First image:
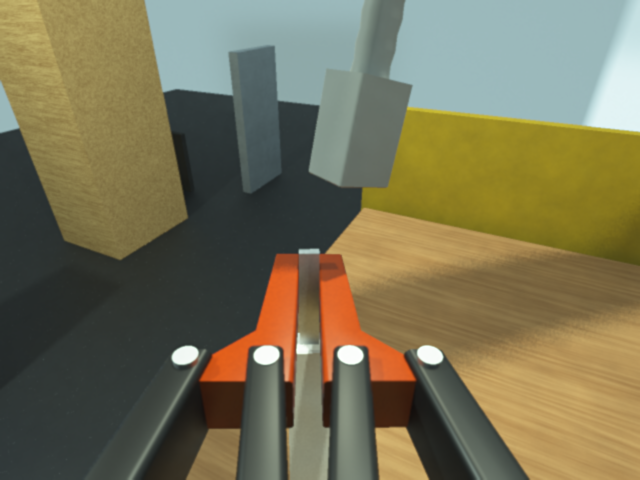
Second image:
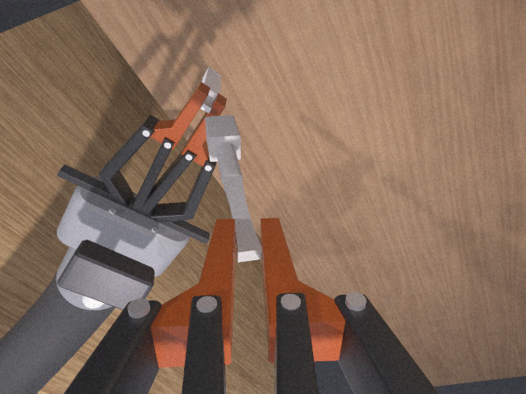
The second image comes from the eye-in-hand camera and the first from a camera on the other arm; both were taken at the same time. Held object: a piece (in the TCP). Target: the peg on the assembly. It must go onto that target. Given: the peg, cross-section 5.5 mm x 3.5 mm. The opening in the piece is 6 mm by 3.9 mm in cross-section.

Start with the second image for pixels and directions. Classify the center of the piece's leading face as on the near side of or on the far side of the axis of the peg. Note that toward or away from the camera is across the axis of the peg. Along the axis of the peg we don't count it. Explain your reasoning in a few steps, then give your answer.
The second image: leading end at x=220, y=127, peg at x=206, y=108
The first image: leading end at x=348, y=180, peg at x=309, y=251
Let g be the gap along the axis, d the offset away from the second image's camera, and s the offset to the right in the second image
s ≈ 9.1 mm
In the second image it looks 8.3 mm out along the axis: 0.26 g + 0.96 d - 0.08 s = 8.3
In the first image it looks 18.2 mm out along the axis: 0.94 g - 0.31 d + 0.14 s = 18.2
Solving: g = 19.4 mm, d = 4.2 mm
Answer: Far side
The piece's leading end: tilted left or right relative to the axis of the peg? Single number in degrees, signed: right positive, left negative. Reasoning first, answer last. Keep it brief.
Leading end at x=220, y=127
50 mm back along its center line: x=231, y=176
If it were straight, that would be at x=218, y=163
The difference has a component of 14.7 px right
At about 2.28 px/mm, that's 14.7 / 2.28 = 6.4 mm
Its back end leans asin(6.4 / 50) = 7° that way, so its leading end points left
Answer: -7
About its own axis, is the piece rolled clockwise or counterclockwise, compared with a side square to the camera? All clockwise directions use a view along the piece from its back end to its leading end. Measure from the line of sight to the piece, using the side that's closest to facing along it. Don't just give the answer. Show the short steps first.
Across its leading end, its midline runs from x=205, y=128 to x=234, y=126
Square to the camera, that would run from x=205, y=130 to x=233, y=124
So it's rolled about 9° clockwise
Answer: Clockwise
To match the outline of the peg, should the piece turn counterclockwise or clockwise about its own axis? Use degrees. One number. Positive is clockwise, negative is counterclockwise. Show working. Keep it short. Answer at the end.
Across its leading end, its midline runs from x=205, y=128 to x=234, y=126
Matched to the peg, that would run from x=207, y=120 to x=232, y=133
So it's rolled about 33° counterclockwise
Answer: +33
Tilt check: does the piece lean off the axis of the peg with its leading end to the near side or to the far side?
Near side
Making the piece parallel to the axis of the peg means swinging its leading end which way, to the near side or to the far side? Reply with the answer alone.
Far side
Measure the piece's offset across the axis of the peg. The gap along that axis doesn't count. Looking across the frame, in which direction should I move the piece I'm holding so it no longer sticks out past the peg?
To the left.
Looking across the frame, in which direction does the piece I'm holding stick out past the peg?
To the right.
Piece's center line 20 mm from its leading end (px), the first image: x=365, y=98
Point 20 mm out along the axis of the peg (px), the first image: x=309, y=177
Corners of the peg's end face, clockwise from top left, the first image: x=298, y=249, x=318, y=249, x=319, y=253, x=298, y=253
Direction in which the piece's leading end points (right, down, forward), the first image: [-0.18, 0.92, 0.35]
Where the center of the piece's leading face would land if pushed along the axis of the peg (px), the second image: x=220, y=117
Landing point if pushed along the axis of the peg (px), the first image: x=345, y=251
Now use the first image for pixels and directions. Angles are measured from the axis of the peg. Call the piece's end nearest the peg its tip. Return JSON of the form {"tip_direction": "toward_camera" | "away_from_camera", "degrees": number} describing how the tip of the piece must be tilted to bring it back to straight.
{"tip_direction": "toward_camera", "degrees": 3}
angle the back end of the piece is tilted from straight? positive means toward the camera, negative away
+3°
